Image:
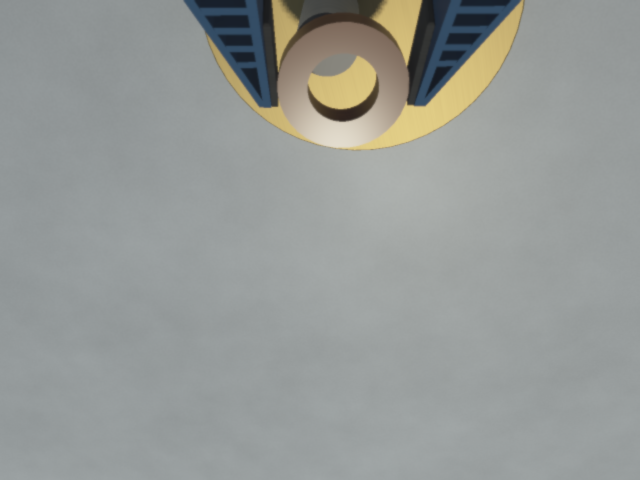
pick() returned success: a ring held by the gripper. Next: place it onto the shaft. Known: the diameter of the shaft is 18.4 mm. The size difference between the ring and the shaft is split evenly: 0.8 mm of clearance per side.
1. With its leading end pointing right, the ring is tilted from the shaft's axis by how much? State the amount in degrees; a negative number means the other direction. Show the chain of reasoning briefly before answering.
Leading end at [341, 76]
10 mm back along its center line: [343, 90]
If it were straight, that would be at [341, 90]
The difference has a component of 2.4 px right
At about 3.62 px/mm, that's 2.4 / 3.62 = 0.7 mm
Its tail end leans asin(0.7 / 10) = 4° that way, so its leading end points left
Answer: -4
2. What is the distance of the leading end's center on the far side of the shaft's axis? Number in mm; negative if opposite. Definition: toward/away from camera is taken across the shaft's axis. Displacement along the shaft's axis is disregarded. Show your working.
Leading end at [341, 76], shaft at [326, 45]
Gap along the axis ≈ 2.5 mm
Pushed straight on, it lands at [341, 73]
Its miss has a component of 26.4 px away from the camera
Scale that way ≈ 3.39 px/mm
Offset = 26.4 / 3.39 = 7.8 mm
Answer: 7.8
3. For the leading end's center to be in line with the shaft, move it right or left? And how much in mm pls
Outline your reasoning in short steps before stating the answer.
Leading end at [341, 76], shaft at [326, 45]
Gap along the axis ≈ 2.5 mm
Pushed straight on, it lands at [341, 73]
Its miss has a component of 17.6 px right
Scale that way ≈ 3.47 px/mm
Offset = 17.6 / 3.47 = 5.1 mm
Answer: left, 5.1 mm
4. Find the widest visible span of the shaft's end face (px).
65 px
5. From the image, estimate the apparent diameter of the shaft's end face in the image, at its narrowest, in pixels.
63 px
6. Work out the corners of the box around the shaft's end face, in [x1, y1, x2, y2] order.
[294, 12, 358, 76]
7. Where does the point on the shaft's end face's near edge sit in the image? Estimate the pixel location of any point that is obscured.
[329, 12]
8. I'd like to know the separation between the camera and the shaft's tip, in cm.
18.7 cm
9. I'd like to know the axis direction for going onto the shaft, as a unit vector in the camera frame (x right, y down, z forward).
[0.05, -0.59, 0.81]
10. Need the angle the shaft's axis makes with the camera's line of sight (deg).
19°
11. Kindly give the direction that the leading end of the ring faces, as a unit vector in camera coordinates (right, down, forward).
[-0.02, -0.59, 0.81]
